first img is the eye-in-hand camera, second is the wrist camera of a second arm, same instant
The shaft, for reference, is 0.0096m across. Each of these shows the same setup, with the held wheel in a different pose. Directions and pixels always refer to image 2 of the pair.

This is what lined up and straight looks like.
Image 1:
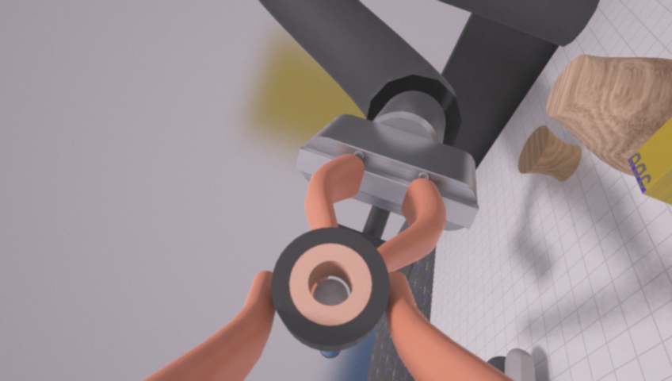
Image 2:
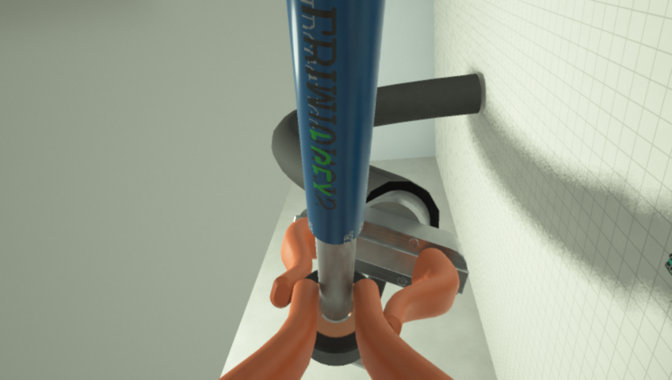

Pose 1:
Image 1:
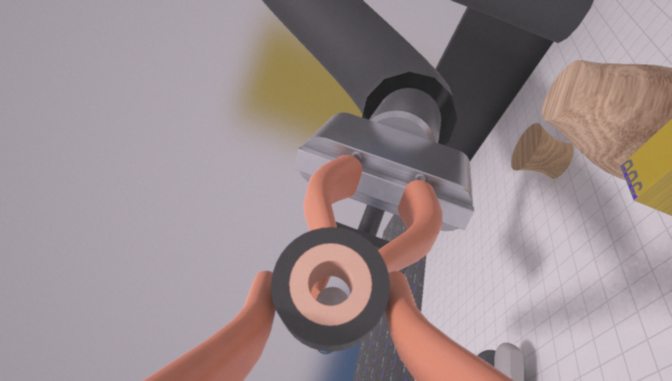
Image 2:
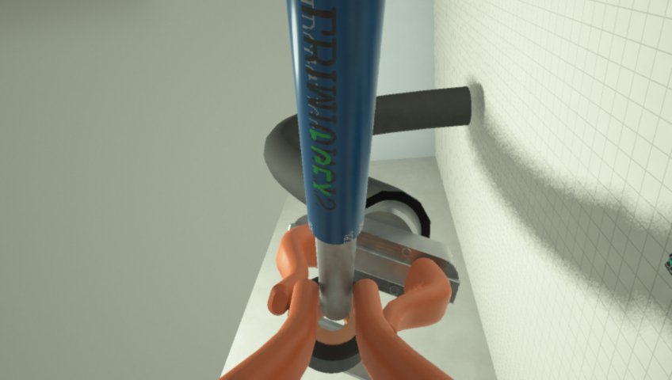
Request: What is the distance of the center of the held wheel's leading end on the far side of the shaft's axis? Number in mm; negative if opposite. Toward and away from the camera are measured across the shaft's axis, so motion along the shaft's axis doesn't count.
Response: -1.1

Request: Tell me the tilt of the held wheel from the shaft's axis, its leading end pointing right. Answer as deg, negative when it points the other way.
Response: 2

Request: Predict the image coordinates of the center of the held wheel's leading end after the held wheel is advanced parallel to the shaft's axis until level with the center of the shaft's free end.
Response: [332, 309]

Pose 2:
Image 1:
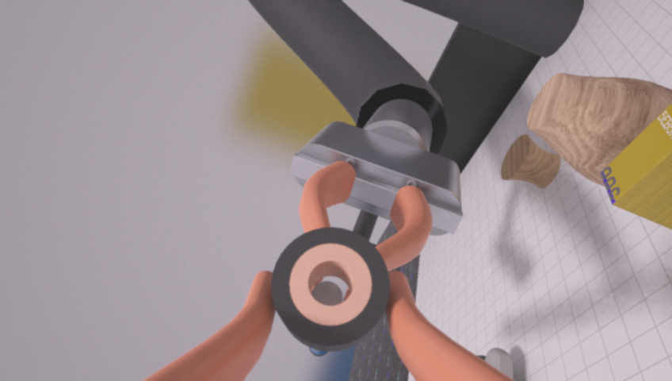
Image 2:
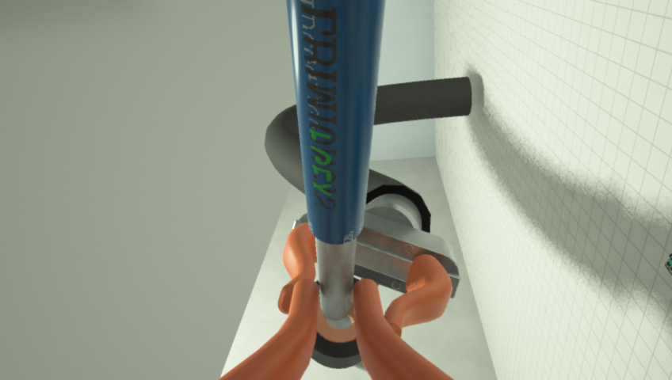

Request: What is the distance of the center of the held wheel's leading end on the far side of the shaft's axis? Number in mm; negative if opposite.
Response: 1.5

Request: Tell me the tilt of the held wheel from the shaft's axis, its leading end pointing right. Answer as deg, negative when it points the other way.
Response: 2

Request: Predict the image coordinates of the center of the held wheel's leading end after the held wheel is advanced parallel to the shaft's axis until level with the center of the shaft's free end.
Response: [340, 301]

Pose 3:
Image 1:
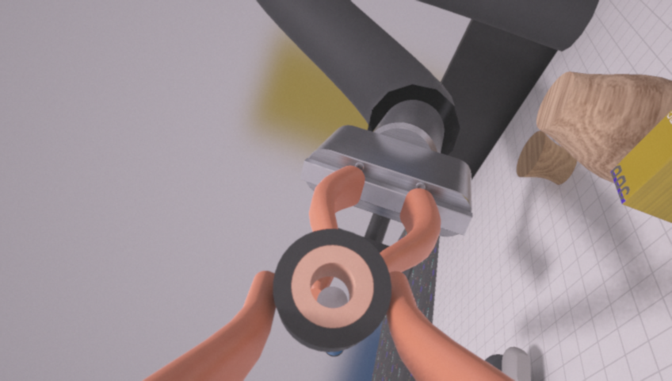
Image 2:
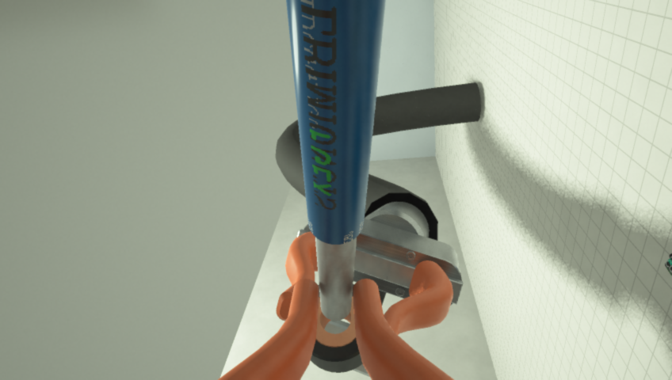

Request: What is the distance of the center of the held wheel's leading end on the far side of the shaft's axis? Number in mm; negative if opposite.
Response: 1.5

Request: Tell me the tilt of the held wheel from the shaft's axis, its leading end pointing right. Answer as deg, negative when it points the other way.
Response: -4

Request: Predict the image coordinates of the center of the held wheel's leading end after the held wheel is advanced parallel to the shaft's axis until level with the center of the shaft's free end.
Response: [335, 300]

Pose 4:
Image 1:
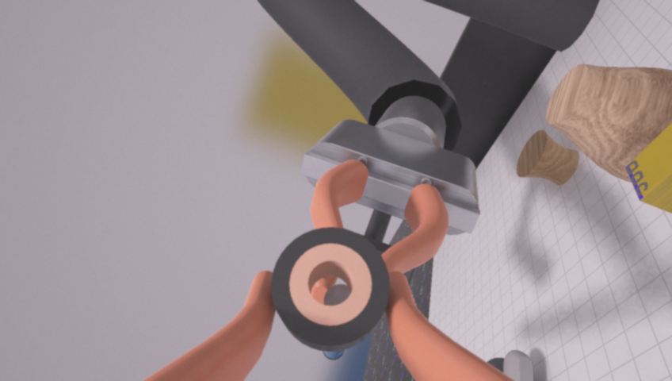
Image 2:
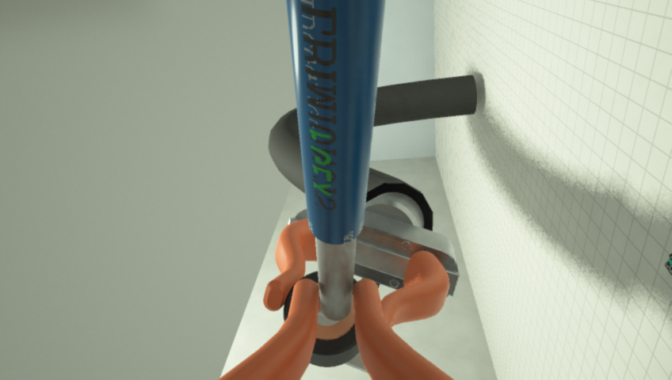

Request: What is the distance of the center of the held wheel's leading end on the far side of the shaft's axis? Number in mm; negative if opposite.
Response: 0.8

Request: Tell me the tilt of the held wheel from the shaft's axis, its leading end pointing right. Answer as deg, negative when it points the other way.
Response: 0

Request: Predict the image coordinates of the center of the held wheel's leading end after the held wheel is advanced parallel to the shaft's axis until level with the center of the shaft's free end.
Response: [327, 303]
